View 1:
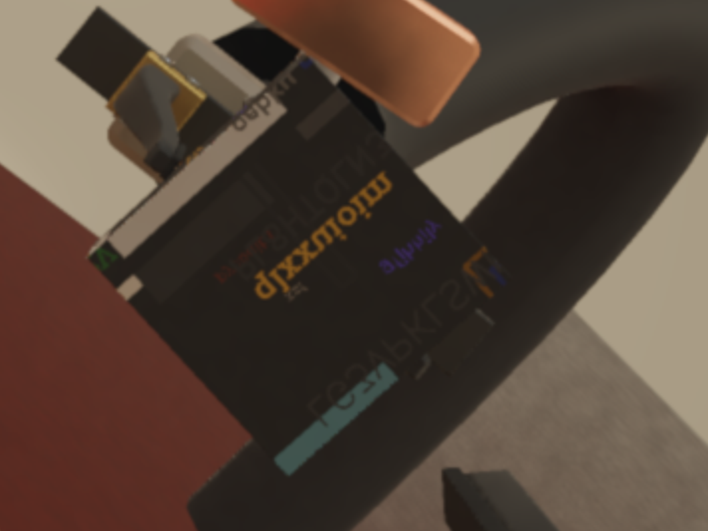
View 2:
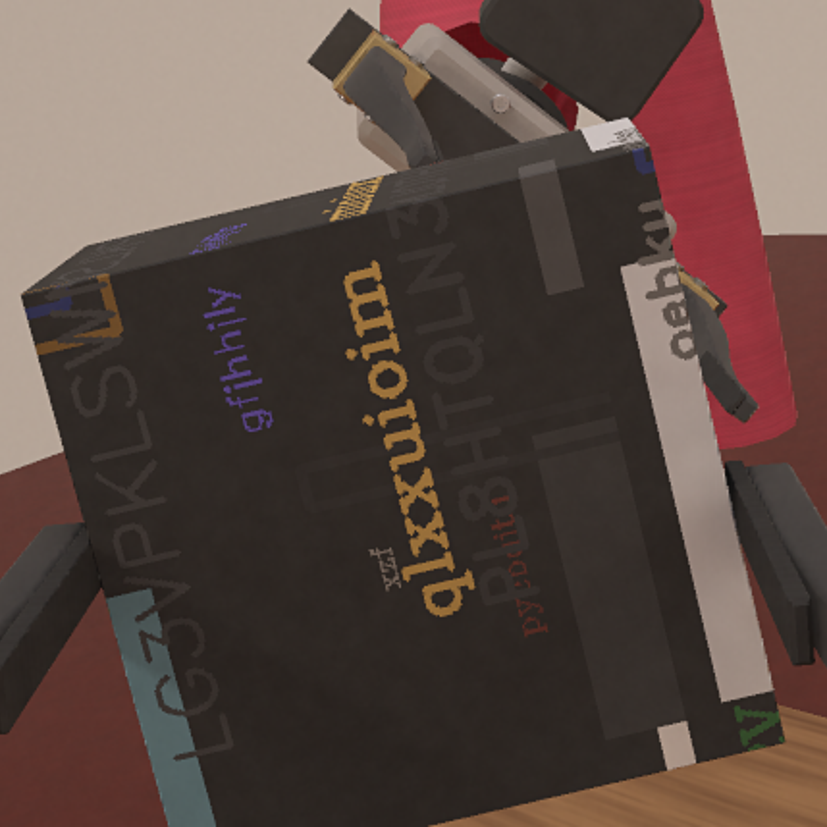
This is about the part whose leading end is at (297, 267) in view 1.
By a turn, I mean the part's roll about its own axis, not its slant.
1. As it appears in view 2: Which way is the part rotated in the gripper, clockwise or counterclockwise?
counterclockwise

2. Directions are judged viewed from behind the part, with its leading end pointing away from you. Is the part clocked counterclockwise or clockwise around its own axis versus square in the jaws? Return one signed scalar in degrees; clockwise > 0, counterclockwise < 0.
-9

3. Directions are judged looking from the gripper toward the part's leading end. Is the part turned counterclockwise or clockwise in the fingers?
counterclockwise

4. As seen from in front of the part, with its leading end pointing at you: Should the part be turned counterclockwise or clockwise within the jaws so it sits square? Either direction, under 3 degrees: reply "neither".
counterclockwise

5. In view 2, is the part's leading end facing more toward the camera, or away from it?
away

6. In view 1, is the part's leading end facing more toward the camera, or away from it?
toward
